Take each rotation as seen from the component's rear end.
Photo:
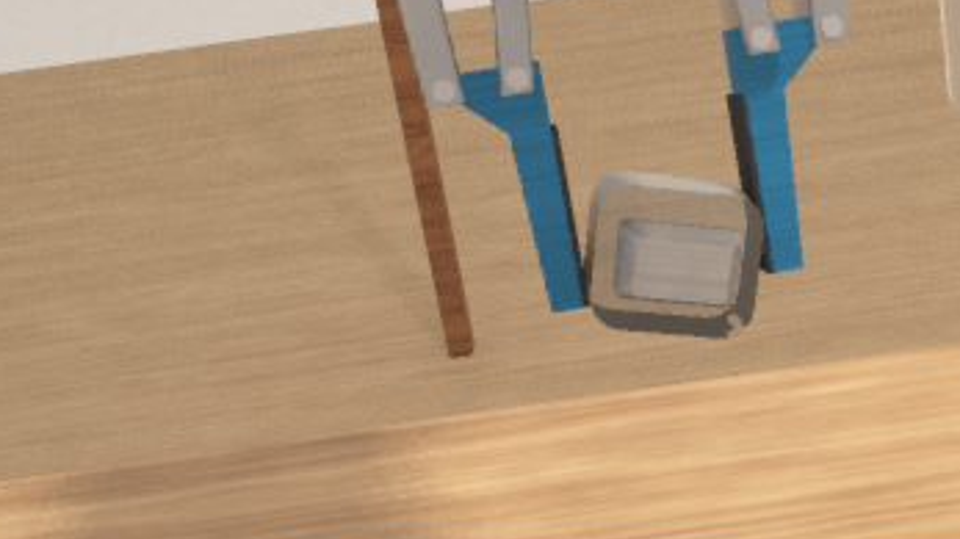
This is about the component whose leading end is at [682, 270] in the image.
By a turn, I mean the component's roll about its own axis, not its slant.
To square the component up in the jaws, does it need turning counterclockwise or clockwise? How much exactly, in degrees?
16° clockwise
